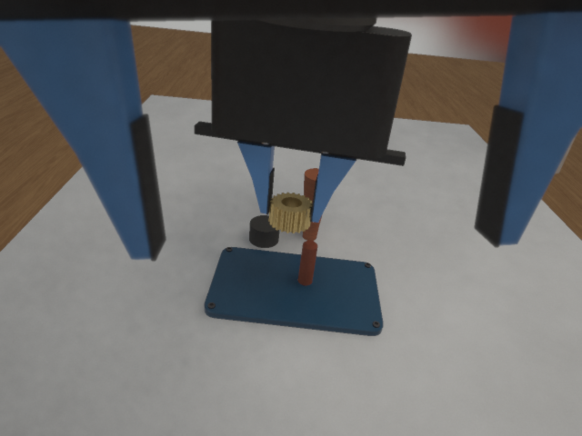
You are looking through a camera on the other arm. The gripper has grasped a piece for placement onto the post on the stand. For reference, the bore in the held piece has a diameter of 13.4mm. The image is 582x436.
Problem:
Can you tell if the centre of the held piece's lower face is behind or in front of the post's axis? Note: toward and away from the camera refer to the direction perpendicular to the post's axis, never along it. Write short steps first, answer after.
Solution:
Leading end at (289, 222), post at (310, 242)
Gap along the axis ≈ 17.9 mm
Pushed straight on, it lands at (287, 244)
Its miss has a component of 4.4 px toward the viewer
Scale that way ≈ 0.85 px/mm
Offset = 4.4 / 0.85 = 5.2 mm
Answer: in front
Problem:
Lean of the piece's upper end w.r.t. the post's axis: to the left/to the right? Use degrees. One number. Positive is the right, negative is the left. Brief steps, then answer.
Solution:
Leading end at (289, 222)
10 mm back along its center line: (291, 208)
If it were straight, that would be at (291, 209)
The difference has a component of 0.1 px to the left
At about 1.55 px/mm, that's 0.1 / 1.55 = 0.1 mm
Its upper end leans asin(0.1 / 10) = 1° that way, so its leading end points to the right
Answer: -1
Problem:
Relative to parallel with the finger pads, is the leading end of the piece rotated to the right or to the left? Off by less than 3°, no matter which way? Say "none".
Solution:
none
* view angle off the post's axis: 55°
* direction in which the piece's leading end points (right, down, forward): [-0.09, 0.86, 0.51]
